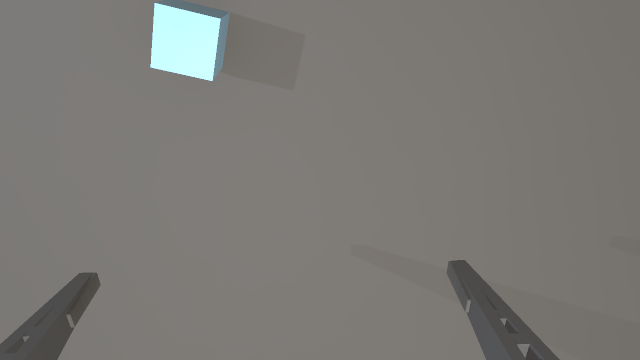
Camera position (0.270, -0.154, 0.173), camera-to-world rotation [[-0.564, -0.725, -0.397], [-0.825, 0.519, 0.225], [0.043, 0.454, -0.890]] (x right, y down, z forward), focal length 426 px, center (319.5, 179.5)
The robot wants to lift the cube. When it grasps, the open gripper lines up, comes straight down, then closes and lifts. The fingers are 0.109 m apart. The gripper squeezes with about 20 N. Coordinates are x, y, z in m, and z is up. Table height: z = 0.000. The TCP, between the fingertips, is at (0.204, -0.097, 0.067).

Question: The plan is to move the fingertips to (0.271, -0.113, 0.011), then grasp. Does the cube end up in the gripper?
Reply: Yes

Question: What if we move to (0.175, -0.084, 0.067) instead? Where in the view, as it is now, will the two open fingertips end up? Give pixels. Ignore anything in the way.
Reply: (136, 348) and (449, 336)
